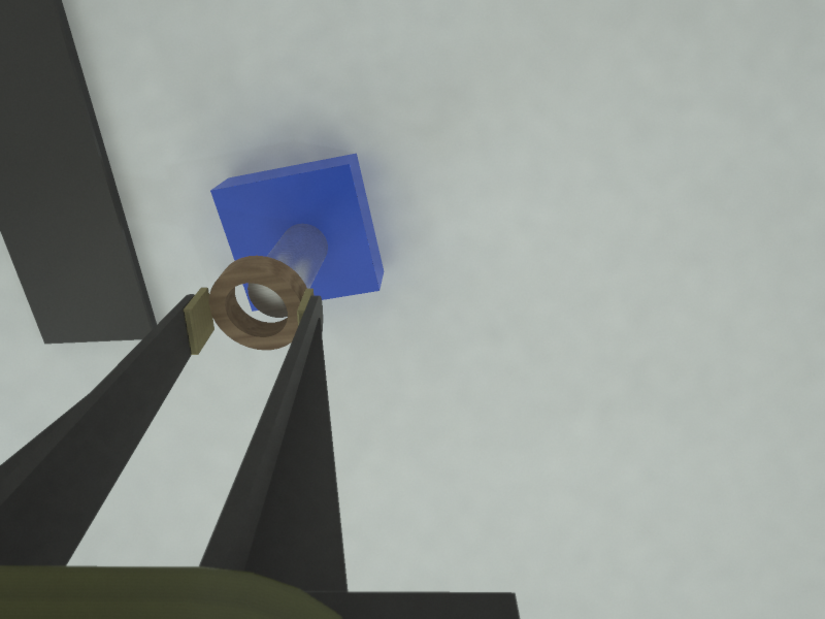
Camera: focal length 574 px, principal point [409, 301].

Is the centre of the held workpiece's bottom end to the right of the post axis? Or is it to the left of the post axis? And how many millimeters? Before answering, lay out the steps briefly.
Leading end at [265, 296], post at [275, 292]
Gap along the axis ≈ 5.4 mm
Pushed straight on, it lands at [270, 288]
Its miss has a component of 5.2 px to the left
Scale that way ≈ 3.43 px/mm
Offset = 5.2 / 3.43 = 1.5 mm
Answer: 1.5 mm left
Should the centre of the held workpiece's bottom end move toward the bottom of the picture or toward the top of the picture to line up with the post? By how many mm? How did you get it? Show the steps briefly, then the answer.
Leading end at [265, 296], post at [275, 292]
Gap along the axis ≈ 5.4 mm
Pushed straight on, it lands at [270, 288]
Its miss has a component of 3.6 px toward the top of the picture
Scale that way ≈ 3.18 px/mm
Offset = 3.6 / 3.18 = 1.1 mm
Answer: 1.1 mm down
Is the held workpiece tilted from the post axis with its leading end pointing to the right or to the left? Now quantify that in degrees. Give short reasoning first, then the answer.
Leading end at [265, 296]
10 mm back along its center line: [253, 316]
If it were straight, that would be at [254, 312]
The difference has a component of 2.0 px to the left
At about 3.74 px/mm, that's 2.0 / 3.74 = 0.5 mm
Its back end leans asin(0.5 / 10) = 3° that way, so its leading end points to the right
Answer: 3° right
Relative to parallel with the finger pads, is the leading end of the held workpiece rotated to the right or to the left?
Right
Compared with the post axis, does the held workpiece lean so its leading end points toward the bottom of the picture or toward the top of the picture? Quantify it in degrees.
6° up
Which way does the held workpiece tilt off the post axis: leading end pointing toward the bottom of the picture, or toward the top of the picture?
Up
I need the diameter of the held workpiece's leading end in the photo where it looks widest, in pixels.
95
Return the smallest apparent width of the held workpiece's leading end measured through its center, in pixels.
75
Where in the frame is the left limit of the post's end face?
[247, 292]
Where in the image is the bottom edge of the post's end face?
[278, 317]
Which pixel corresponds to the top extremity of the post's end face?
[272, 266]
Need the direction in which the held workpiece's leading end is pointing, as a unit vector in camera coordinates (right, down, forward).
[0.10, -0.52, 0.85]
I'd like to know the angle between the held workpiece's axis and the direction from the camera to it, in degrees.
37
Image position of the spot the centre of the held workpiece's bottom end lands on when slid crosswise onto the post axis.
[270, 300]
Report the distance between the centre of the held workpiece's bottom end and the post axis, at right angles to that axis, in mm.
1.9
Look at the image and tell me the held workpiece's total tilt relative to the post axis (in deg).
7
